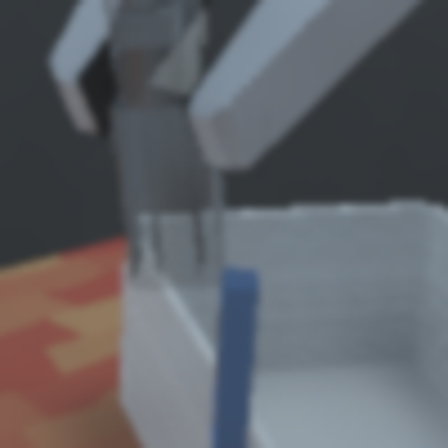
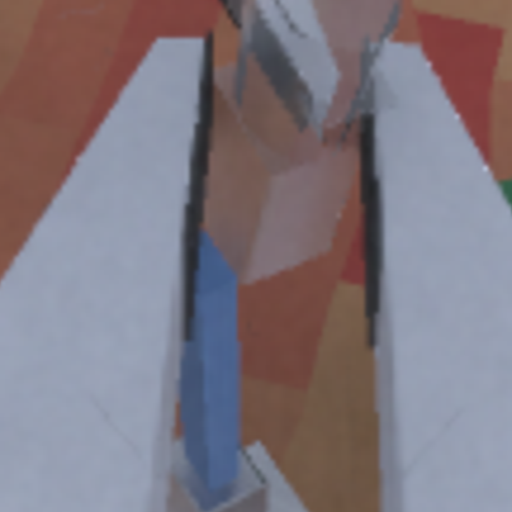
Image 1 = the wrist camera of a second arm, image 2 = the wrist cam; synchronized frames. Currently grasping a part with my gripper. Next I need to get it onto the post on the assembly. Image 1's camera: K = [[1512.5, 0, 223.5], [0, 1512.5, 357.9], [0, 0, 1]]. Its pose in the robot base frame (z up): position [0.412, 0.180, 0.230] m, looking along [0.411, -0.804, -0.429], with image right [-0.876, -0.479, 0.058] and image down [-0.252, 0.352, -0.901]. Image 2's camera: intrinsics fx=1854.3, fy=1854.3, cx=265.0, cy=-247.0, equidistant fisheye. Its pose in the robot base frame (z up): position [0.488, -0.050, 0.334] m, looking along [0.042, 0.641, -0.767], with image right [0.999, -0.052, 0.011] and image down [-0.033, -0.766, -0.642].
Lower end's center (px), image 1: (181, 270)
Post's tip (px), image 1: (240, 277)
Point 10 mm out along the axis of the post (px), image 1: (245, 199)
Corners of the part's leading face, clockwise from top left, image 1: (144, 253), (228, 248), (220, 287), (131, 292)
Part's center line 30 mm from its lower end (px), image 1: (153, 21)
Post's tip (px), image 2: (201, 263)
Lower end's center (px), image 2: (257, 221)
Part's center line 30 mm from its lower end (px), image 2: (302, 56)
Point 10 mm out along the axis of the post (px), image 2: (199, 221)
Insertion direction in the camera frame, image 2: [-0.01, 0.64, 0.77]
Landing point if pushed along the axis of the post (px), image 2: (257, 225)
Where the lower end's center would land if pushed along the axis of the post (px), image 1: (180, 277)

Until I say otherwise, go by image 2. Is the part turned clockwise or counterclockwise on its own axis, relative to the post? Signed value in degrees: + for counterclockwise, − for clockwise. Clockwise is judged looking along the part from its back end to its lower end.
-4.7

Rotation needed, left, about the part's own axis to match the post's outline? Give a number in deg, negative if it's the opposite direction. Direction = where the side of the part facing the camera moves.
-4.7

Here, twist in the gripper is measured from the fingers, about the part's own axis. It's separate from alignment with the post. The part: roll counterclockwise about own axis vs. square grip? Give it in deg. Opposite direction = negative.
29.7

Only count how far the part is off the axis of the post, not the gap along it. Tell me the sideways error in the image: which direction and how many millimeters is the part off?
Right, 5.8 mm

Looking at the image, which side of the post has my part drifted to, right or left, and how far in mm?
Right, 5.8 mm

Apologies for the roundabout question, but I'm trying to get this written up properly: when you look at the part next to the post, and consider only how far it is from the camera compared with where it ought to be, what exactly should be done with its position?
Move it closer to the camera

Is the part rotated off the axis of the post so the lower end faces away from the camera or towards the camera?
Towards

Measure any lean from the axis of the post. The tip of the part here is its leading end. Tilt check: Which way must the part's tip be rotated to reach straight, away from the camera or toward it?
The tip must be rotated 4.2° away from the camera.

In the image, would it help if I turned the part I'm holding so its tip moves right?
Yes

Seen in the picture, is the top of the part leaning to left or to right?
right

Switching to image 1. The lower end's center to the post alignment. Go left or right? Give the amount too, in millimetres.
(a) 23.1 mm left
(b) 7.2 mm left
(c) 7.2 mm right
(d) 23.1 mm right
c
